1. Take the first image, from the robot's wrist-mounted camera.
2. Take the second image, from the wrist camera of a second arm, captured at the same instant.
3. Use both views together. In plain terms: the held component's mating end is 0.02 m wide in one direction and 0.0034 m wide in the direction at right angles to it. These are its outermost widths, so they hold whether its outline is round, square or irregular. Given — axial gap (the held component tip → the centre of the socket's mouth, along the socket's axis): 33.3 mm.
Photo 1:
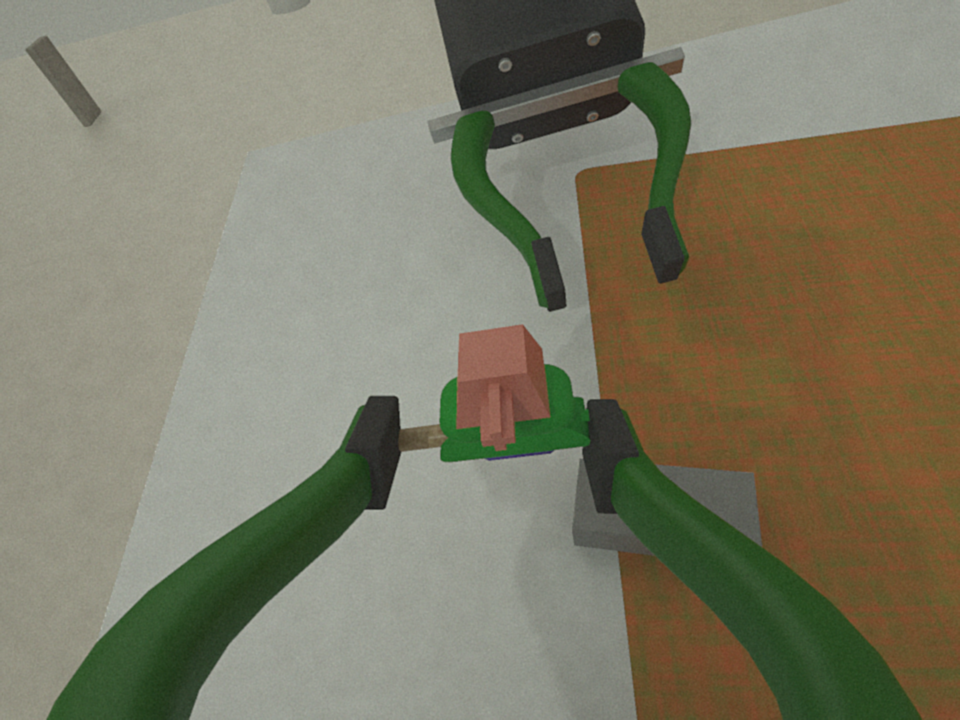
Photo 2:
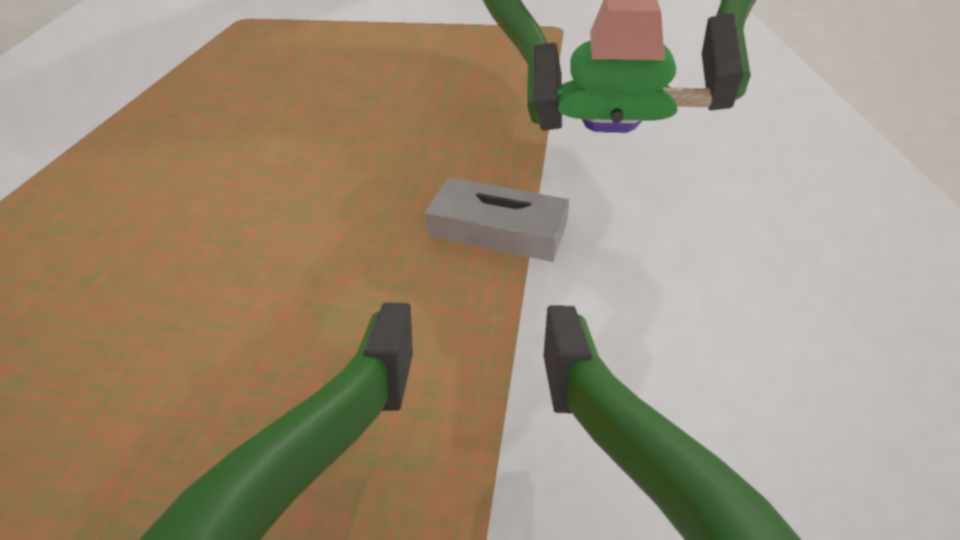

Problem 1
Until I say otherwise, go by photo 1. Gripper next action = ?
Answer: Twist the held component 12.8 degrees clockwise, as seen from its top. Move the held component 35.7 mm right. Then slide it straight in.
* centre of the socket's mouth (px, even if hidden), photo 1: (659, 508)
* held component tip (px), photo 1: (519, 452)
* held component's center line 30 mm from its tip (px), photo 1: (499, 379)
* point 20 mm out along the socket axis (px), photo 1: (663, 474)
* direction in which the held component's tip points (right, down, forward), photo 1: [0.18, 0.64, 0.75]
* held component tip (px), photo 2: (610, 130)
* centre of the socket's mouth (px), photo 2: (502, 202)
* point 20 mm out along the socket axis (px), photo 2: (501, 157)
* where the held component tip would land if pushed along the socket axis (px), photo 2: (597, 211)
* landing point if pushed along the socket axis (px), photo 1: (534, 510)
